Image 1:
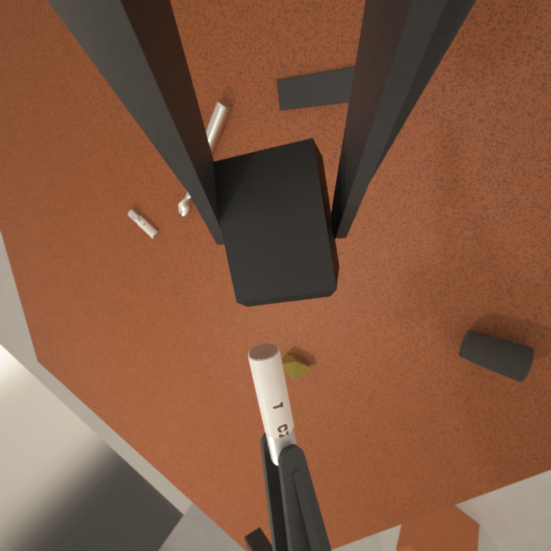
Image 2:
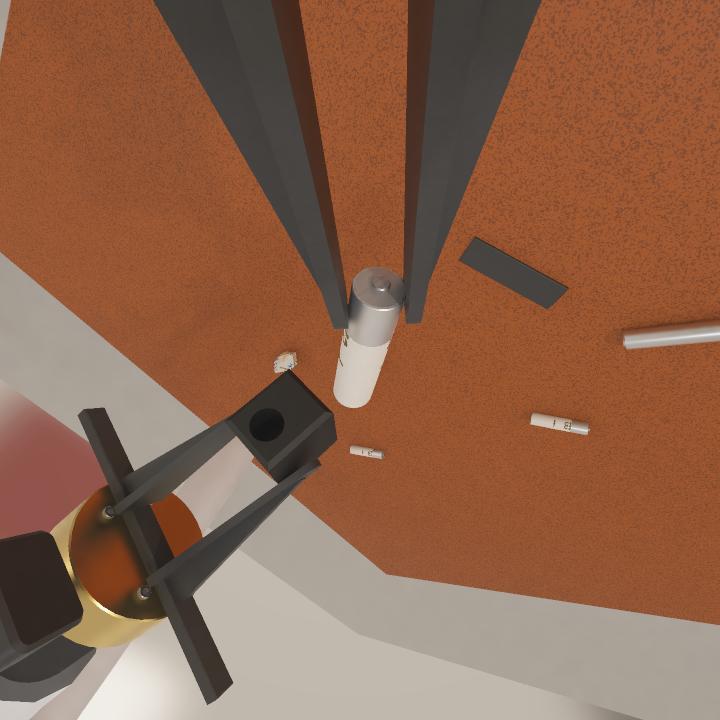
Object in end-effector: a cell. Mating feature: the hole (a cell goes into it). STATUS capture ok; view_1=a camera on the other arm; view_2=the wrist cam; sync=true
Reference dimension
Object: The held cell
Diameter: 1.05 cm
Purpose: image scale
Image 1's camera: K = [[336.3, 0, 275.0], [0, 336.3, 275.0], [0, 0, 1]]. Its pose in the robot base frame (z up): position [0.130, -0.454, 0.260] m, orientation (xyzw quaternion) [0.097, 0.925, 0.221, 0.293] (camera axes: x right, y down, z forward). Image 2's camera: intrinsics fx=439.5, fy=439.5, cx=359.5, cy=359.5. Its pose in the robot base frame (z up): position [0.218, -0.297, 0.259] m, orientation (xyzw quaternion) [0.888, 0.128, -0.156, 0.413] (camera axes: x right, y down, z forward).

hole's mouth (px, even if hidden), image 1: [293, 293]
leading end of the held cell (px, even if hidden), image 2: [352, 390]
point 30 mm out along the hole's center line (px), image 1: [313, 404]
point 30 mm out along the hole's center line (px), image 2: [245, 388]
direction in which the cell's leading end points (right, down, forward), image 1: [-0.17, -0.94, -0.31]
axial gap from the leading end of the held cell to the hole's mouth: 23.0 mm
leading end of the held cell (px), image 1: [263, 351]
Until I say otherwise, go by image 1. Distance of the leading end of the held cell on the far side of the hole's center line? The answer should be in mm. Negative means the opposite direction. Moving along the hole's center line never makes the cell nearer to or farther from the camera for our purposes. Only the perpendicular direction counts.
+25.0
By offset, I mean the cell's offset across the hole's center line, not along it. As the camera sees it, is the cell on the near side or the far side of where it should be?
the far side
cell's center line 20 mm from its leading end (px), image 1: [273, 401]
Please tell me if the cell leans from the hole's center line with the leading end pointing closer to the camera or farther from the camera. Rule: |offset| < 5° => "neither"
closer
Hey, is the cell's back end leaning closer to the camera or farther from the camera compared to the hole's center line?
farther
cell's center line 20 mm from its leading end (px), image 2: [362, 353]
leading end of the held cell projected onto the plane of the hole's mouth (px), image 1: [249, 283]
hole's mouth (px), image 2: [266, 424]
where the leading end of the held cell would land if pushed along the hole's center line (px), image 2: [353, 418]
